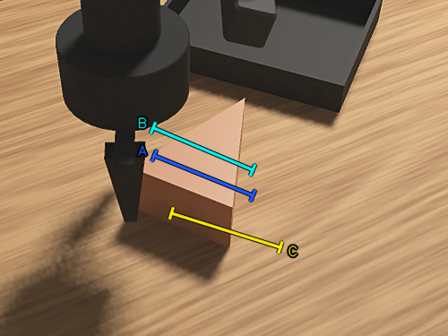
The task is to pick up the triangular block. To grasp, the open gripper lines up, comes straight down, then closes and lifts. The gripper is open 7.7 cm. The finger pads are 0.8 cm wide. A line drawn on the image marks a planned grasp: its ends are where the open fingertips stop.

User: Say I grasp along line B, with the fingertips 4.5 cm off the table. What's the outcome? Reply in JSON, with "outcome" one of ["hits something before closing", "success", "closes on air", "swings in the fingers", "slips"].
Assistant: {"outcome": "closes on air"}
